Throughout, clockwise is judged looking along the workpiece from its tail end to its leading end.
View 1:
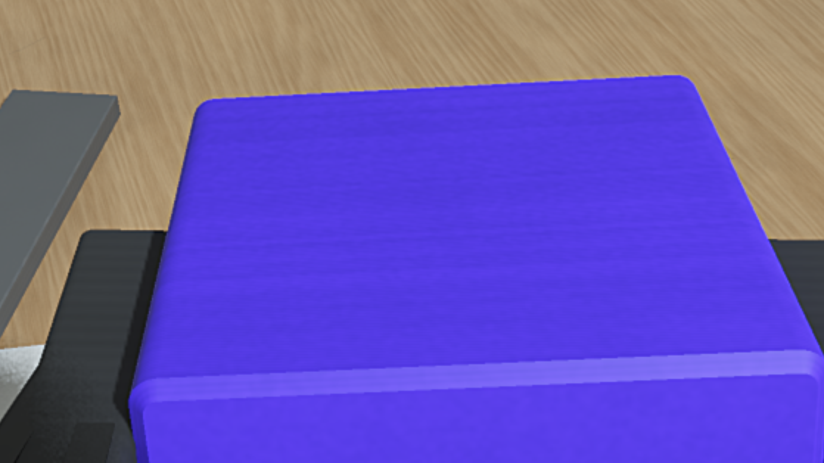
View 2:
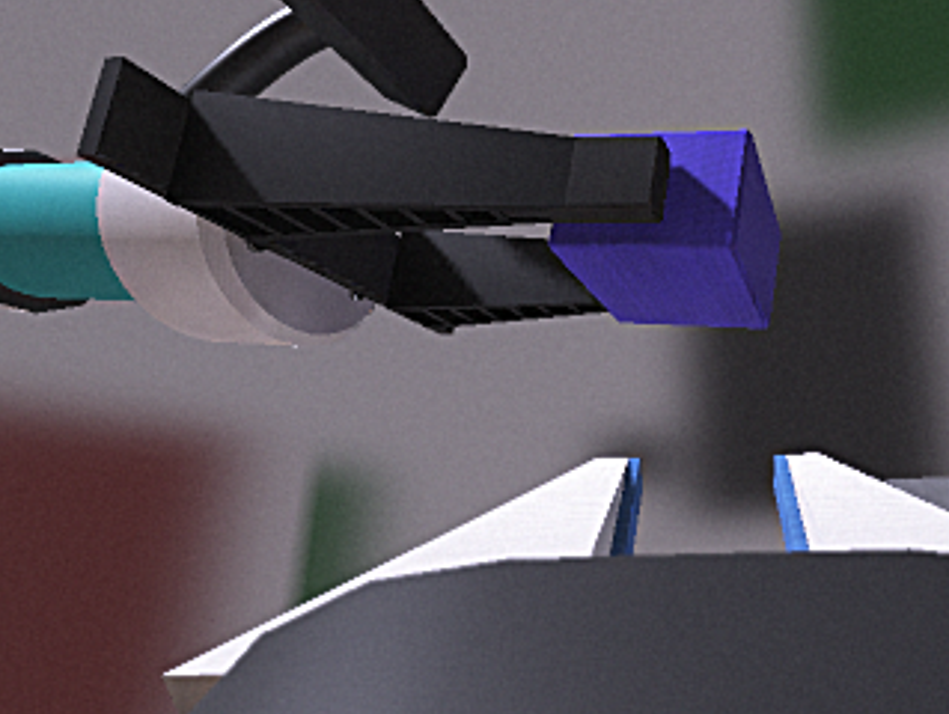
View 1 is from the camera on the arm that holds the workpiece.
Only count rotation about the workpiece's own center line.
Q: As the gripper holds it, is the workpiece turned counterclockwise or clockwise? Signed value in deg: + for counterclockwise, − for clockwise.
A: 4
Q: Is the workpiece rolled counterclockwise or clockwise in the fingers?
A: counterclockwise
